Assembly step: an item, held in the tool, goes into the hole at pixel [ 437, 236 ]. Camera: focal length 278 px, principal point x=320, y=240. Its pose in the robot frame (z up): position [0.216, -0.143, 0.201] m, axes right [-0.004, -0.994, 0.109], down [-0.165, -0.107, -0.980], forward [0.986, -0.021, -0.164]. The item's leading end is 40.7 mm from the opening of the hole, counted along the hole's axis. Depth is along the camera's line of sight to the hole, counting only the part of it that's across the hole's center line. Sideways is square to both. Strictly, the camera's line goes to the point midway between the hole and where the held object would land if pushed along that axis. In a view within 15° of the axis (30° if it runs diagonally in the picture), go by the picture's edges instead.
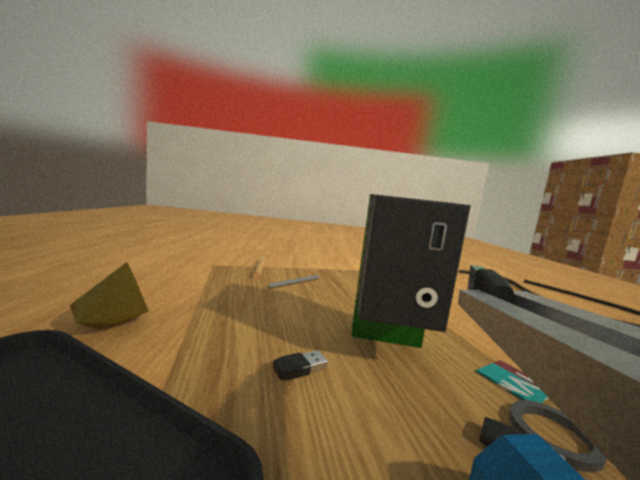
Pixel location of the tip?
x=474, y=280
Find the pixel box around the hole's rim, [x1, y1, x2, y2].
[430, 224, 444, 248]
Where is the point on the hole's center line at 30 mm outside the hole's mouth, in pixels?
x=458, y=246
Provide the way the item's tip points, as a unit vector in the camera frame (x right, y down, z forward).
[0.27, -0.14, 0.95]
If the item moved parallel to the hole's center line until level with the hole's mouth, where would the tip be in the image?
x=442, y=258
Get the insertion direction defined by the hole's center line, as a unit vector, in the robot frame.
[0.99, -0.12, 0.00]
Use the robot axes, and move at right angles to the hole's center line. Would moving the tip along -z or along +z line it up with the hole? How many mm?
+z, 11.4 mm
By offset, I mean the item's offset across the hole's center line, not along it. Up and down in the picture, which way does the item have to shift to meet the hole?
Up
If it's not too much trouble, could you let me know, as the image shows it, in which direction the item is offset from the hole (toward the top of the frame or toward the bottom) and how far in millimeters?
Toward the bottom of the frame, 8.7 mm
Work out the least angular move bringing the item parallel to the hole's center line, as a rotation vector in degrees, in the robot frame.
[0, 0, 9]
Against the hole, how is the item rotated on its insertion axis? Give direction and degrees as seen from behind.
Anticlockwise 4°
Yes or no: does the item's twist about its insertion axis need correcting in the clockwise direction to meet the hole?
Yes
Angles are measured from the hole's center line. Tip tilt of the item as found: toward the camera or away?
As found, the tip is tilted 8° away from the camera.
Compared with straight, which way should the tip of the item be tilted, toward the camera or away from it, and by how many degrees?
Toward the camera, 8°
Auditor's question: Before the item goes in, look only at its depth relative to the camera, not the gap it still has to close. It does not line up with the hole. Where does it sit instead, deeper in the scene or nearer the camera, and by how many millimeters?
Deeper in the scene, 8.5 mm
